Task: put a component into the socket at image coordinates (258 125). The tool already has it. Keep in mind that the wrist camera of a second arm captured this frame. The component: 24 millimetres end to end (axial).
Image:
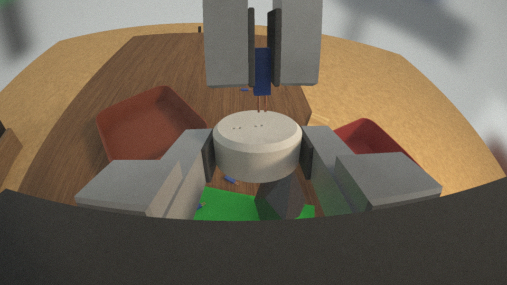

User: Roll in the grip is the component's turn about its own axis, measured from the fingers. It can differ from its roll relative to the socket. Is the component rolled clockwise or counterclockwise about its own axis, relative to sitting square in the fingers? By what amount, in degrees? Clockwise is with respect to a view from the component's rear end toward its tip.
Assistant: Can't tell exactly from this view: somewhere between 16° clockwise and 34° counterclockwise. A closer look or another angle would help.
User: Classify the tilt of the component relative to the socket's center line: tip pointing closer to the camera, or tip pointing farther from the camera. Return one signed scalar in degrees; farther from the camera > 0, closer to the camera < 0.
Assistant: 0
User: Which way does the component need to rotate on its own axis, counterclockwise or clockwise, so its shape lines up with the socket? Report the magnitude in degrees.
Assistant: Hard to tell from this view: probably between 32° clockwise and 18° counterclockwise. A closer look or another angle would help.
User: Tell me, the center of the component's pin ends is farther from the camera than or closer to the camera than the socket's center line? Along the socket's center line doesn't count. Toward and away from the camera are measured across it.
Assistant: Closer
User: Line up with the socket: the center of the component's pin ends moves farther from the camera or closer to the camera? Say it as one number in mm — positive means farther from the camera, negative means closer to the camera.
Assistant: +5.4
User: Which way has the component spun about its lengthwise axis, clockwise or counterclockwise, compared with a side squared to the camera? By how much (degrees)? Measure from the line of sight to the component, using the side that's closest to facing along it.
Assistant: Hard to tell from this view: somewhere between 15° clockwise and 35° counterclockwise. A closer look or another angle would help.
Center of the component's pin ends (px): [262, 111]
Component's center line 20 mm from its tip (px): [261, 59]
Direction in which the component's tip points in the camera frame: [0.02, 0.87, 0.50]
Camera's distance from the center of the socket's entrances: 9.1 cm
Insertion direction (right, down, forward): [0.00, 0.87, 0.49]
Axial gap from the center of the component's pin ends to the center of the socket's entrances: 8.4 mm
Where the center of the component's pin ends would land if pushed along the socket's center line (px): [261, 131]
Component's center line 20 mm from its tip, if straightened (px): [262, 59]
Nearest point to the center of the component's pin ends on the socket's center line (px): [258, 107]
